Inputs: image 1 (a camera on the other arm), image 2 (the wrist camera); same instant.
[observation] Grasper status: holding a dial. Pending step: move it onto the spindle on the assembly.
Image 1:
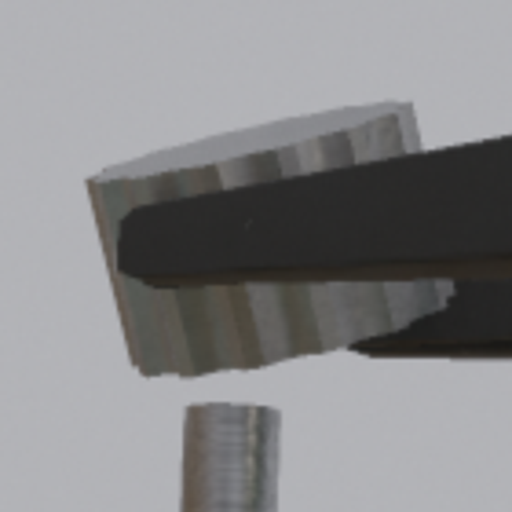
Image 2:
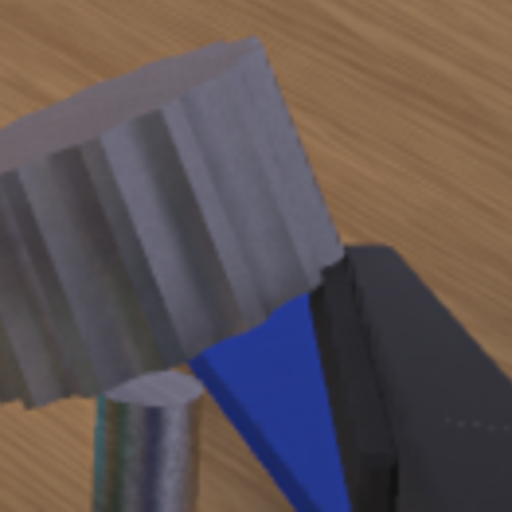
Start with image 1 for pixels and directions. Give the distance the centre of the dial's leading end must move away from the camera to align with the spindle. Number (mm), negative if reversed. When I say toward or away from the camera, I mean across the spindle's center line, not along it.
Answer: 1.3

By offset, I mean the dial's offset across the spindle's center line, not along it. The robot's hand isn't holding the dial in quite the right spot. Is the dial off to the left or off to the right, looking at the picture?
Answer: It's off to the right.

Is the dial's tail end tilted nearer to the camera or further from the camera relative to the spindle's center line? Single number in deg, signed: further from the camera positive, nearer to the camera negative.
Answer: -19.9
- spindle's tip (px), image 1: [232, 409]
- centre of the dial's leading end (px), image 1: [292, 329]
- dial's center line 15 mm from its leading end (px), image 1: [248, 141]
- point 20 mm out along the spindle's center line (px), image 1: [243, 160]
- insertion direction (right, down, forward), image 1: [-0.04, 0.98, -0.17]
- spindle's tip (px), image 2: [150, 386]
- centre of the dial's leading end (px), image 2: [171, 317]
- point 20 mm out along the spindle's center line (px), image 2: [165, 103]
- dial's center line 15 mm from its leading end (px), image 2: [90, 113]
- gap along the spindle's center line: 6.3 mm
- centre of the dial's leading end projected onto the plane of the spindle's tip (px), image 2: [166, 410]
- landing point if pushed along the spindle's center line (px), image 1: [289, 409]
